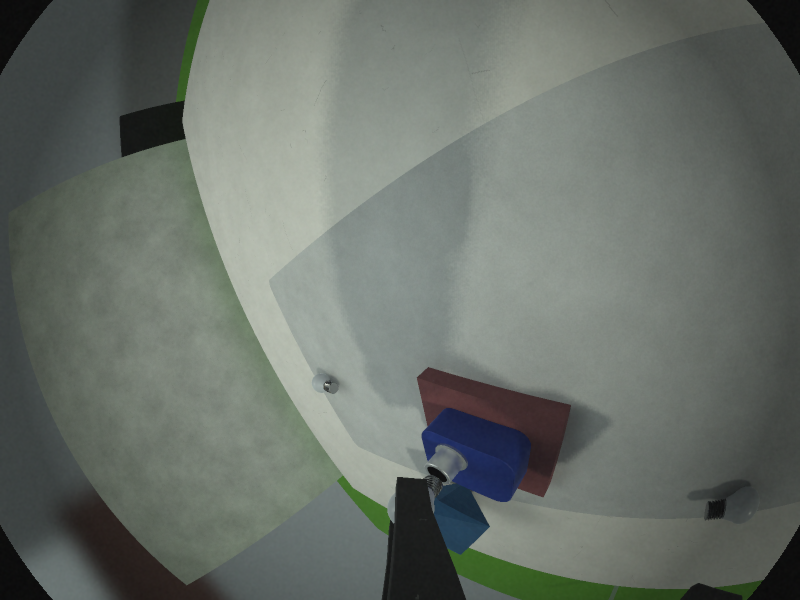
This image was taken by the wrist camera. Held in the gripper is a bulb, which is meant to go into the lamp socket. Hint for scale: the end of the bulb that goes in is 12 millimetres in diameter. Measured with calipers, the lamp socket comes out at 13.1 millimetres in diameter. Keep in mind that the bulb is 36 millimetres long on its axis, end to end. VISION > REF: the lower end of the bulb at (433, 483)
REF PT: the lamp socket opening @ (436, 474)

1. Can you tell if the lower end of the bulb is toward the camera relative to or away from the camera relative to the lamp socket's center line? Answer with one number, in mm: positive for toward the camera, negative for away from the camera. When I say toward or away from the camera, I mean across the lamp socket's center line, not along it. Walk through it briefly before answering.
Leading end at (433, 483), lamp socket at (436, 474)
Gap along the axis ≈ 4.9 mm
Pushed straight in, it lands at (438, 477)
Its miss has a component of 1.3 px away from the camera
Scale that way ≈ 0.69 px/mm
Offset = 1.3 / 0.69 = 1.9 mm
=> -1.9
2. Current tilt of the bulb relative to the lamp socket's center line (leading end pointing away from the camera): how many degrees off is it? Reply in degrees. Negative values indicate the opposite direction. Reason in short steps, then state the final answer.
If it were straight, the bulb would be seen about 70° from end-on
It's seen about 39° from end-on
Its back end leans 70 - 39 = 31° toward the camera, so its leading end points away from the camera
=> 31
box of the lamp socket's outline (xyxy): [427, 466, 446, 482]
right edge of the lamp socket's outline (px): (446, 481)
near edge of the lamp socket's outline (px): (439, 470)
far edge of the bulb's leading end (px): (427, 489)
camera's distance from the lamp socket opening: 16.2 cm
